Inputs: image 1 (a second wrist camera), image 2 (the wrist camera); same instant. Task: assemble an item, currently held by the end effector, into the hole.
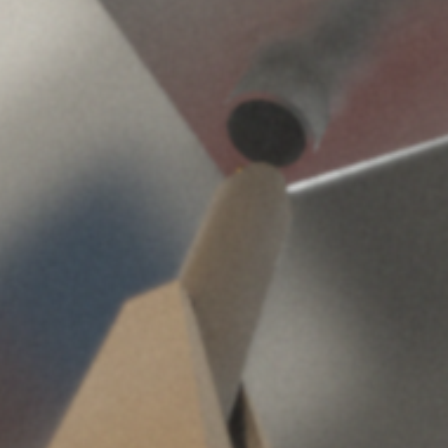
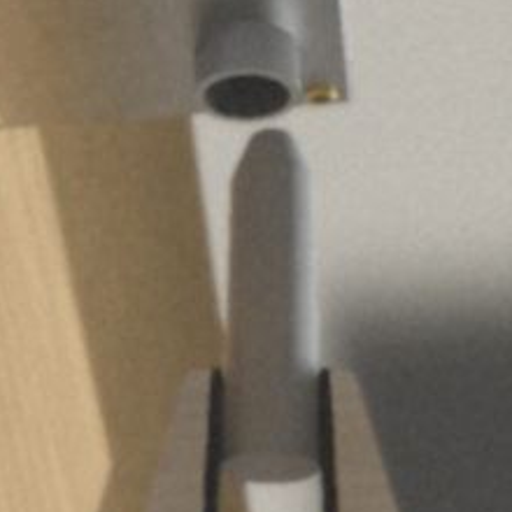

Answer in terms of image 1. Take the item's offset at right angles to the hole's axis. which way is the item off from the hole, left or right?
right
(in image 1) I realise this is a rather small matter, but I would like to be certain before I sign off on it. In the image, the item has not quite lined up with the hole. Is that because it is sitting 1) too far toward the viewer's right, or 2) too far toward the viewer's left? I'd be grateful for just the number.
1
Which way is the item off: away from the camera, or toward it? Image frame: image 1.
away
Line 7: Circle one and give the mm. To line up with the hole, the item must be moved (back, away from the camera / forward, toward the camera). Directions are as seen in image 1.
Forward, toward the camera, 2 mm
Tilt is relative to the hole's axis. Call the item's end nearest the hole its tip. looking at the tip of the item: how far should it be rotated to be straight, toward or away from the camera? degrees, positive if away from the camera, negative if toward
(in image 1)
-7°
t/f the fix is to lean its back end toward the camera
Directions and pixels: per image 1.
false
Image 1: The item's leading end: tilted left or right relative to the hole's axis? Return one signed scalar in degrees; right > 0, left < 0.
-4
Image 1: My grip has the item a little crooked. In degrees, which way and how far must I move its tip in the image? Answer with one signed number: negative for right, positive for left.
-4°
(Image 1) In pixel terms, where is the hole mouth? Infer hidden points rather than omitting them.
x=266, y=134
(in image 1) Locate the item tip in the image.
x=262, y=182
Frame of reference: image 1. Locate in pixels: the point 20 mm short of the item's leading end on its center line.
x=233, y=260
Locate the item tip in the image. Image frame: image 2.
x=272, y=141
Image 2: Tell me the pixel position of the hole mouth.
x=247, y=97
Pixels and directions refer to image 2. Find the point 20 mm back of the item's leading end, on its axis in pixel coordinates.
x=271, y=258
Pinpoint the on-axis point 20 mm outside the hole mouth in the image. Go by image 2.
x=249, y=217
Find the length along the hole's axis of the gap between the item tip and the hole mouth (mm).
8
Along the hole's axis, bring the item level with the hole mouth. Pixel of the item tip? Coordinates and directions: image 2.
x=271, y=95
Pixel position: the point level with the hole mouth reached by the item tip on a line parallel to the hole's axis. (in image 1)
x=278, y=152
